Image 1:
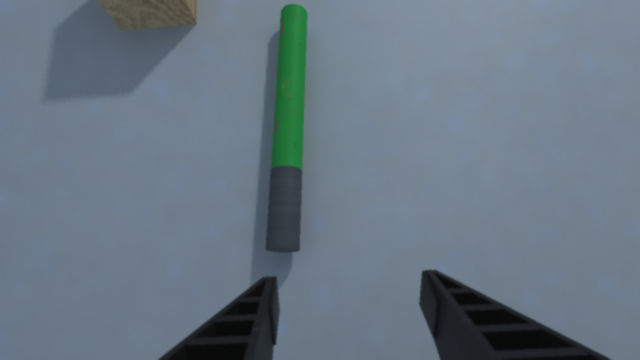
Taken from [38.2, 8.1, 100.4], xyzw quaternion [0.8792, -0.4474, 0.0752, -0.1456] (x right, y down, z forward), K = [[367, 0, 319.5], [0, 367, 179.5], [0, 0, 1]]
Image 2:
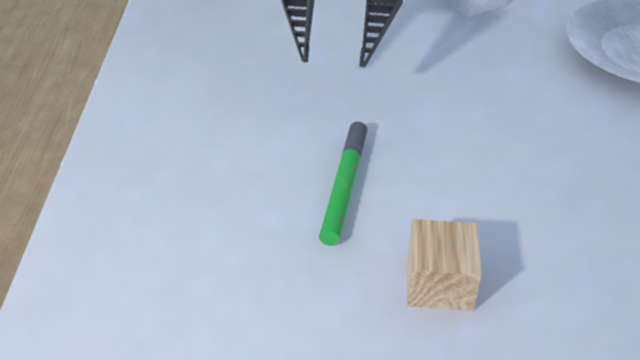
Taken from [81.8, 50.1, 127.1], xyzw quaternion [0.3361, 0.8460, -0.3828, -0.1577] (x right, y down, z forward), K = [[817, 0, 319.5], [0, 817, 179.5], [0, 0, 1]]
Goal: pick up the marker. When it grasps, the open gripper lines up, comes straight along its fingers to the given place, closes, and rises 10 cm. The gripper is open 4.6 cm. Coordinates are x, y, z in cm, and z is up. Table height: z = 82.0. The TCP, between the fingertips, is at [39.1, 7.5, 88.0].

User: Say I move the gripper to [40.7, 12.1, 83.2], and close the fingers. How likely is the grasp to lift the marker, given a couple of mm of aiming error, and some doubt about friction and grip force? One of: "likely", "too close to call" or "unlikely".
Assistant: too close to call

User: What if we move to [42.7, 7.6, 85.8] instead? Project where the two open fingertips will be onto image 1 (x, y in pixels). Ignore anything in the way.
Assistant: [337, 221] and [450, 216]

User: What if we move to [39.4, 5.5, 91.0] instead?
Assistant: [339, 332] and [531, 324]
